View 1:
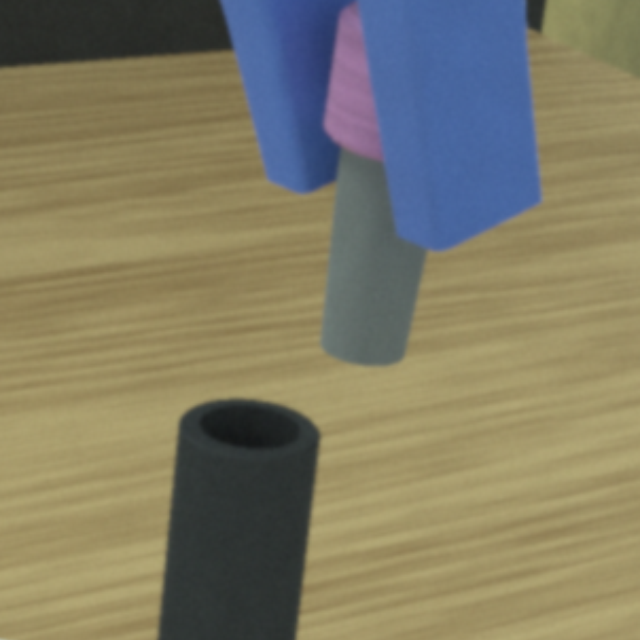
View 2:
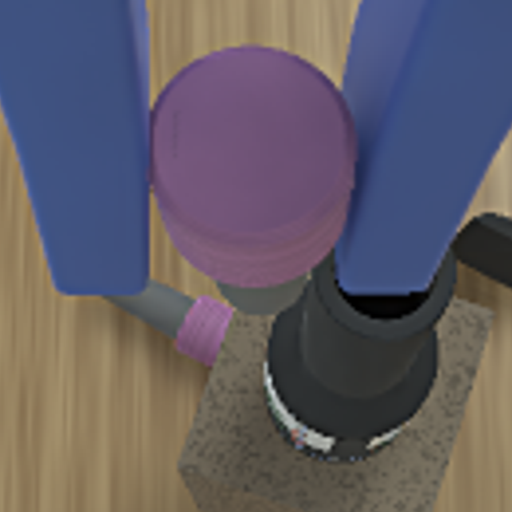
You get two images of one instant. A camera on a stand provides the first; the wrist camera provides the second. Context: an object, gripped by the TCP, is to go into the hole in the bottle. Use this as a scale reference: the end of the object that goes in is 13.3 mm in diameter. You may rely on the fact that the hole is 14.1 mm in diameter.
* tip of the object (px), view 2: (261, 269)
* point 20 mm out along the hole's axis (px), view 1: (264, 293)
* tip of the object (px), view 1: (362, 348)

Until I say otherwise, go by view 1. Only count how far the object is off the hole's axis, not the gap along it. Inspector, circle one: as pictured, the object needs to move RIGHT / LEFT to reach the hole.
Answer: Left

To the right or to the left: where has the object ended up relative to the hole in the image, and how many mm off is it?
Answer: To the right, 13.8 mm
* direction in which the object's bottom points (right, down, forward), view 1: [-0.15, 0.93, 0.35]
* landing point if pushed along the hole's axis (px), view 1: (347, 472)
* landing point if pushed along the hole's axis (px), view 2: (260, 305)
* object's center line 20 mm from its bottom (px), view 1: (384, 208)
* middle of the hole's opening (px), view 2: (385, 269)

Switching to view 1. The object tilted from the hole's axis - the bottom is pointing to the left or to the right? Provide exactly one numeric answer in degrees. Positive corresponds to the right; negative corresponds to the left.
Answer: -2

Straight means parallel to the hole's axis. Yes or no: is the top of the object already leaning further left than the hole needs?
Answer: no
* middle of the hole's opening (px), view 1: (250, 427)

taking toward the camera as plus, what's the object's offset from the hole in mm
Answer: +10.8 mm

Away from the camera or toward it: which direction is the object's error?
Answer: Toward the camera.
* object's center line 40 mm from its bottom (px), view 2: (251, 161)
